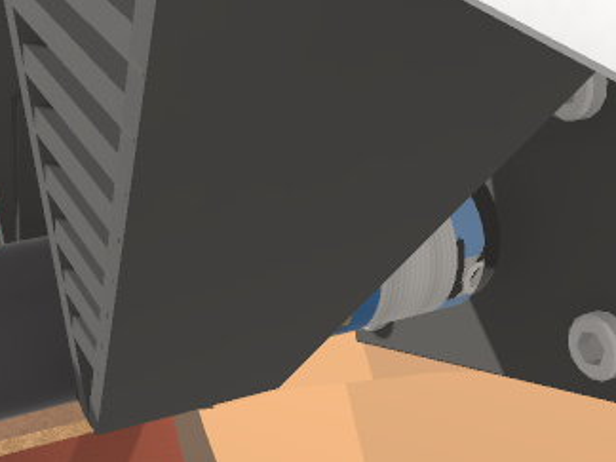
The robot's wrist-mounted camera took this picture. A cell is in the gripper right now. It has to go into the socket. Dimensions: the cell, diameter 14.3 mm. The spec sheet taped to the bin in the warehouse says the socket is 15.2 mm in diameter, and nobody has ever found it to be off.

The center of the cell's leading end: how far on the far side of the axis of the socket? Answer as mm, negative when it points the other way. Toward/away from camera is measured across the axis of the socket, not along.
-5
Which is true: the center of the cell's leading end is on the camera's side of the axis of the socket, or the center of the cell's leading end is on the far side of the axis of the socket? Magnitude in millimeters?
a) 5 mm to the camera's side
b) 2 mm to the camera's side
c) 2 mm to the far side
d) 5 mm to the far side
a
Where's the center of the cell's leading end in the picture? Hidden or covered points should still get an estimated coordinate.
[438, 234]
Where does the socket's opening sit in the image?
[451, 225]
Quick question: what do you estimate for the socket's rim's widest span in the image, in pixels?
144 px
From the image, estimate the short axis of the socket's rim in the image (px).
89 px
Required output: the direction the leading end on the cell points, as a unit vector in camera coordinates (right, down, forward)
[0.91, -0.19, 0.37]
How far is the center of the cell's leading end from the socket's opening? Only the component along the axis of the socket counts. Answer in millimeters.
6 mm
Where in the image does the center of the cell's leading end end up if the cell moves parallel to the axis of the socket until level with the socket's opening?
[484, 225]
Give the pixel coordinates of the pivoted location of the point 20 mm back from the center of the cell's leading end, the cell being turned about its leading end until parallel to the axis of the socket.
[261, 272]
